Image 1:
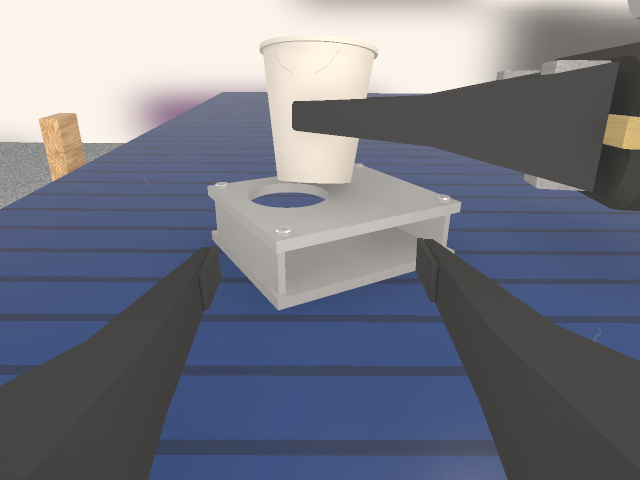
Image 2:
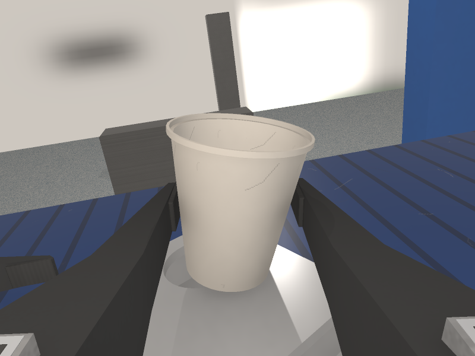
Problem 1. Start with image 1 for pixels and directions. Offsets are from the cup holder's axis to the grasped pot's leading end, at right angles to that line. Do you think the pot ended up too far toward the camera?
No
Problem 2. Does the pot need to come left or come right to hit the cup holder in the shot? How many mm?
Left, 12 mm
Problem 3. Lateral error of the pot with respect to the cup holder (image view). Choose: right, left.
Right
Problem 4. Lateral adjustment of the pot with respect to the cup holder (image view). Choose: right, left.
Left
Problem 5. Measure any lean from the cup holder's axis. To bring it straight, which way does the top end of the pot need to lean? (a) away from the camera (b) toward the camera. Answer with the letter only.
b
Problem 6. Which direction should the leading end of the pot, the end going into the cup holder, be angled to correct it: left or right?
right
